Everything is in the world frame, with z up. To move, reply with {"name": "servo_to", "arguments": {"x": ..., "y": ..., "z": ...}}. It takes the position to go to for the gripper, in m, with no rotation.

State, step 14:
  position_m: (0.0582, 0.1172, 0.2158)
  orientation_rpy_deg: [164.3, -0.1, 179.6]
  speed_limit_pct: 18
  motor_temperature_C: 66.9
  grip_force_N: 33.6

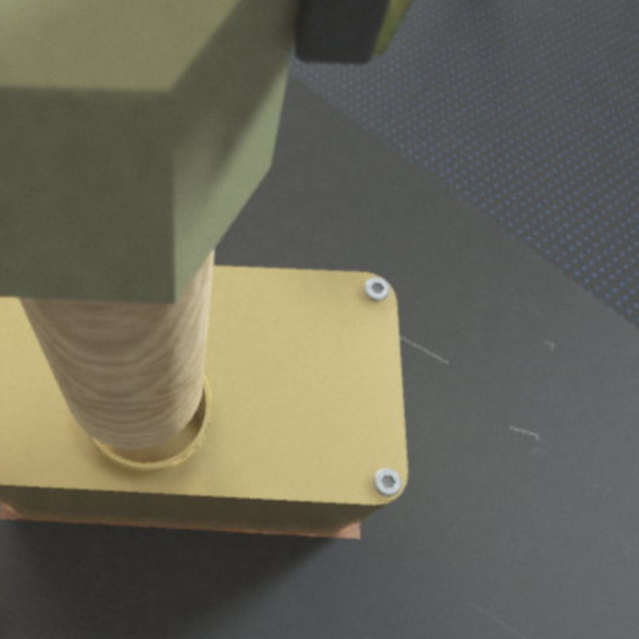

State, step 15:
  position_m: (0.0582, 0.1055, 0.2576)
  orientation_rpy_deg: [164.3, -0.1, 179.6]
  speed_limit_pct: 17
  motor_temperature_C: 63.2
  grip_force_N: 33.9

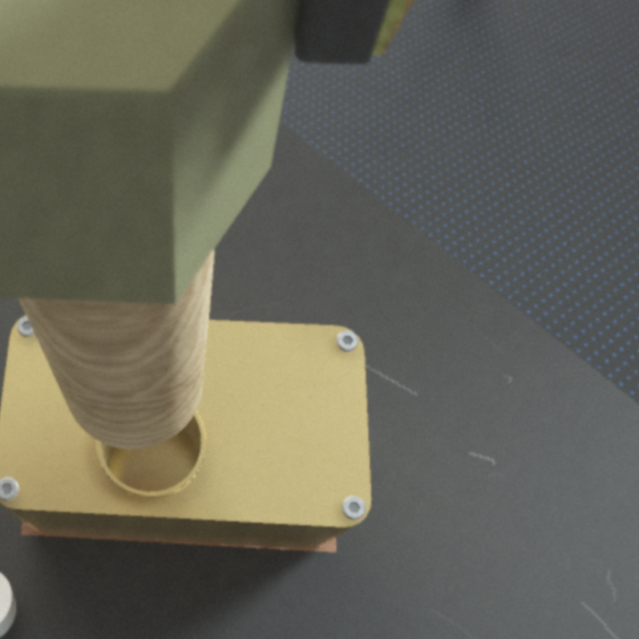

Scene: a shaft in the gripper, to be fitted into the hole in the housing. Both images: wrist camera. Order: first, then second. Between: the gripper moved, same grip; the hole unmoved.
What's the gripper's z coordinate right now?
0.2576

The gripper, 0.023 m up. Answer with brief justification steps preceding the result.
Now at (0.0582, 0.1055, 0.2576)
Move by (0.0000, 0.0000, 0.0230)
x: 0.0582 + 0.0000 = 0.0582
y: 0.1055 + 0.0000 = 0.1055
z: 0.2576 + 0.0230 = 0.2806
Answer: {"name": "servo_to", "arguments": {"x": 0.0582, "y": 0.1055, "z": 0.2806}}
